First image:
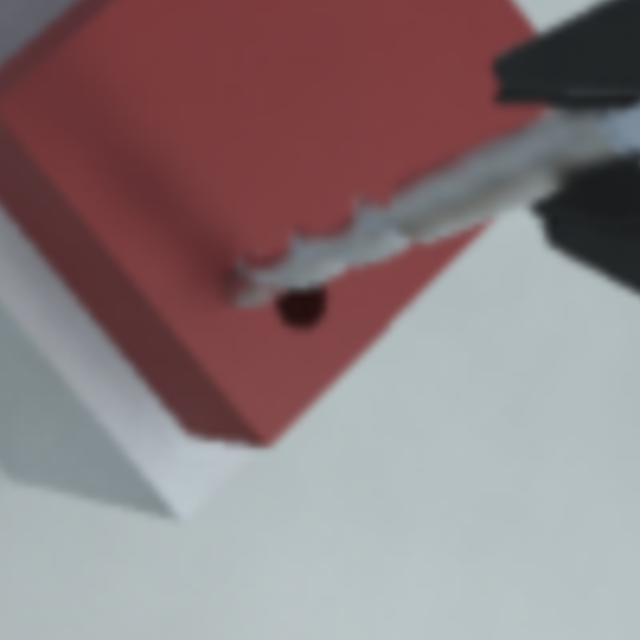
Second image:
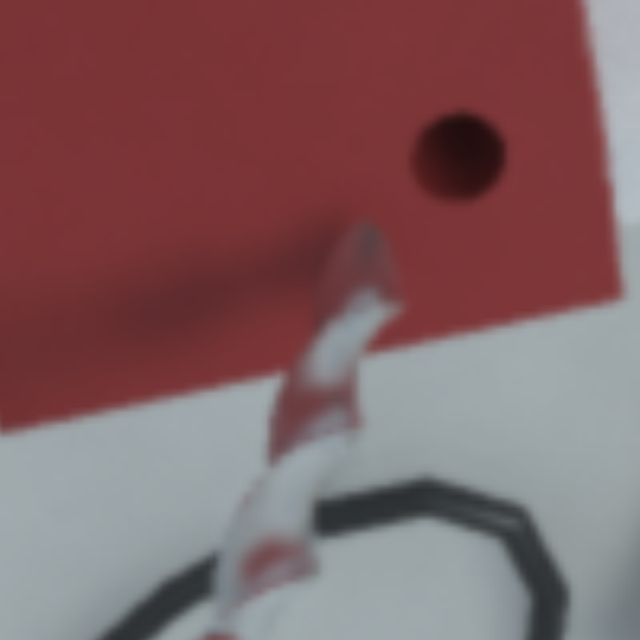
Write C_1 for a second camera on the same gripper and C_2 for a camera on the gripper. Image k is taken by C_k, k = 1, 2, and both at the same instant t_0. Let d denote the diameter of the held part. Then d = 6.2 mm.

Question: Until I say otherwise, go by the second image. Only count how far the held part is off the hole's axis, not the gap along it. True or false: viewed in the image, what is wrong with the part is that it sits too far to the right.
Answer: False
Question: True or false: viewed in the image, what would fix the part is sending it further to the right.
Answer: True
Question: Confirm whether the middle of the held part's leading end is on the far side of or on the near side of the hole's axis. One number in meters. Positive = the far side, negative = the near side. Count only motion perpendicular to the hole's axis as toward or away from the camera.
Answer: 0.0064
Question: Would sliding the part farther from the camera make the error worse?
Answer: Yes
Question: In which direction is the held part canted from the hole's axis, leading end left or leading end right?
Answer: Right
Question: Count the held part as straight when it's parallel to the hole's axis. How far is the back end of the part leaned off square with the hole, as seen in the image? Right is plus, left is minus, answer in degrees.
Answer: -8°
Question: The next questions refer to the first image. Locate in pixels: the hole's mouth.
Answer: (301, 300)
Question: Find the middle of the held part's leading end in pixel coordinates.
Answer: (237, 283)
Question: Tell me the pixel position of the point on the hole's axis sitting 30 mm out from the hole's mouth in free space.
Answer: (434, 299)
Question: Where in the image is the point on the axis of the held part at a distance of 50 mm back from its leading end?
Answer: (436, 200)
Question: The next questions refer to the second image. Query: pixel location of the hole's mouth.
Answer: (458, 158)
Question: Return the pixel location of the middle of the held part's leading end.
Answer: (374, 258)
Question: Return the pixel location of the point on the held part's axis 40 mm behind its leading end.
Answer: (256, 602)
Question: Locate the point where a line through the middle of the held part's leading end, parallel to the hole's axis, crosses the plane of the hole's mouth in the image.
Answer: (374, 247)
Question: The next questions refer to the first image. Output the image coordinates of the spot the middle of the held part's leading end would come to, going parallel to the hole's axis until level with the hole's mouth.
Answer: (231, 283)
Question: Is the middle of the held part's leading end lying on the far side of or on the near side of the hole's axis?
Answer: Near side
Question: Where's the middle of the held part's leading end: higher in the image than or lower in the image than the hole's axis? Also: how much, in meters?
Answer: Higher, 0.0020 m
